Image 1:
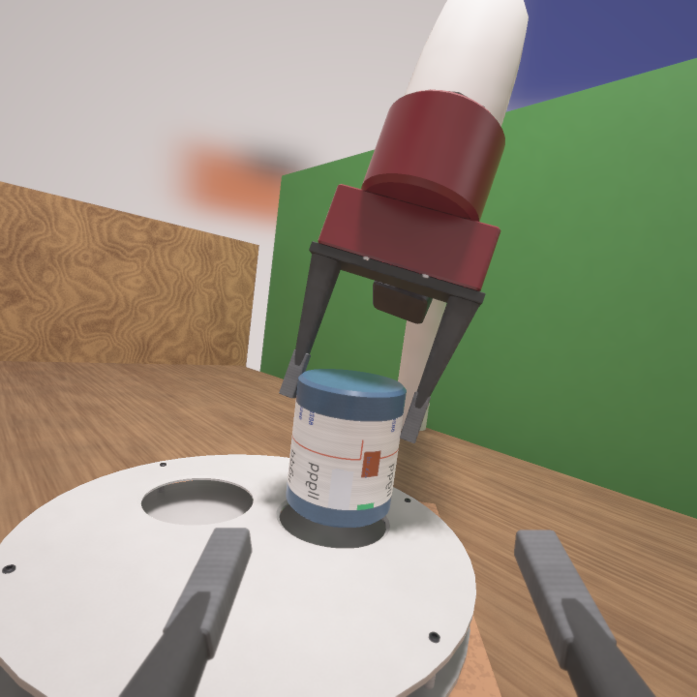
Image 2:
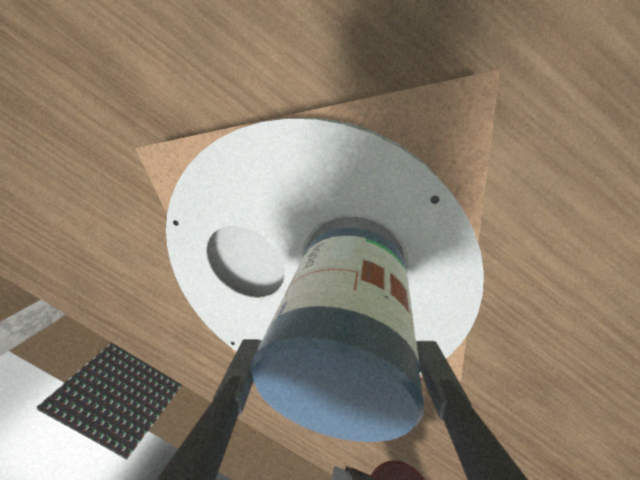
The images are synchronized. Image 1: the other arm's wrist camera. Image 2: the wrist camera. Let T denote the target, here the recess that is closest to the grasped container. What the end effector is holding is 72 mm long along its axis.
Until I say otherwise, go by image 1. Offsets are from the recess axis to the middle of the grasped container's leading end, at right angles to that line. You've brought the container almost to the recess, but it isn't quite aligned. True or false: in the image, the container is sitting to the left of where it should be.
False

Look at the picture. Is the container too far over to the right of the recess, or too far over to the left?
right

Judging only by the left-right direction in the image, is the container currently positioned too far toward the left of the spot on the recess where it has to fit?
No

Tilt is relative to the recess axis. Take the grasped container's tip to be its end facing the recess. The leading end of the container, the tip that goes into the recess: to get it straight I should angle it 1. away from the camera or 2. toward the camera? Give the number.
2

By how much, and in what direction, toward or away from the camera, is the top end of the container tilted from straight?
3° toward the camera
